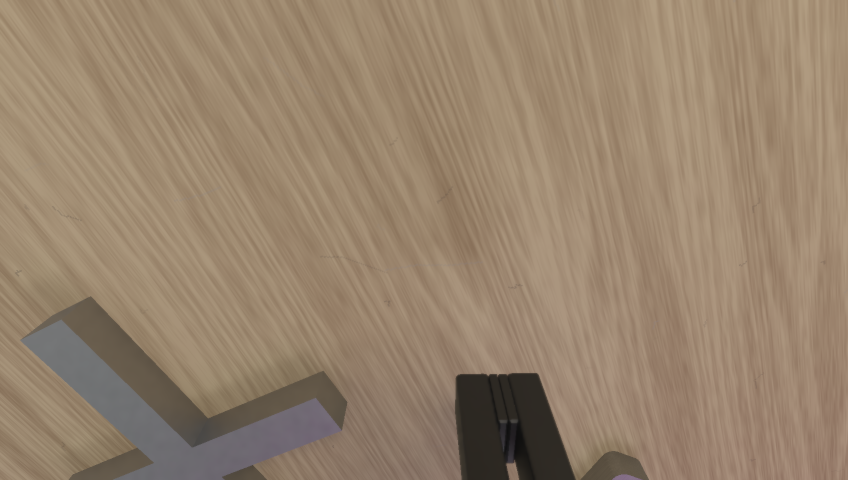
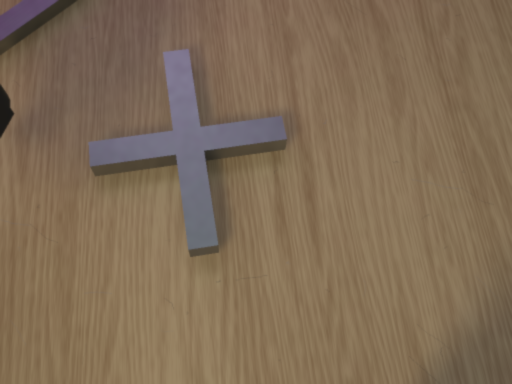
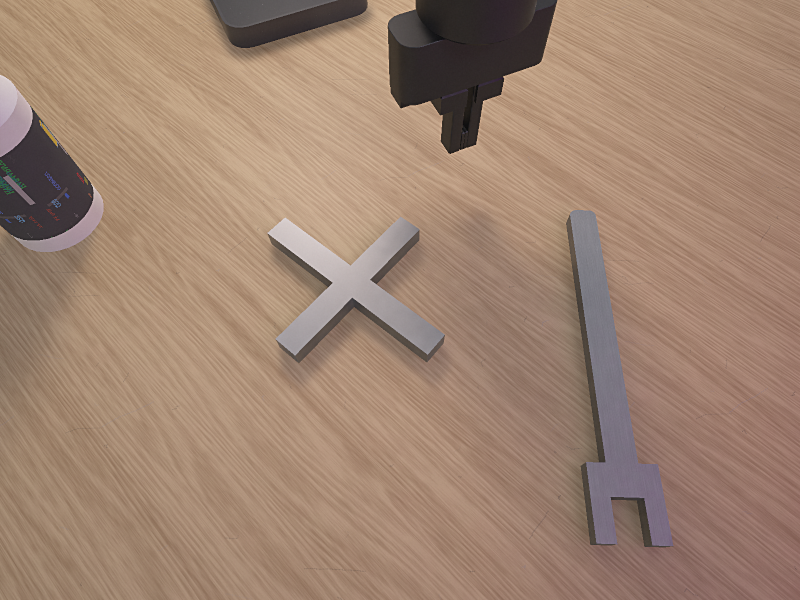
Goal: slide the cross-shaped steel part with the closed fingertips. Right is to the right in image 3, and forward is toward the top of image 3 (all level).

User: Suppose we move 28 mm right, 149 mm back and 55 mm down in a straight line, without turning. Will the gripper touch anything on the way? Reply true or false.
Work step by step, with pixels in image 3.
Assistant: Path of the gripper's tip: (458, 142) to (503, 364)
Height above the table: 39 mm to -16 mm
After 115 mm, a finger hits the table at (487, 289).
Answer: true
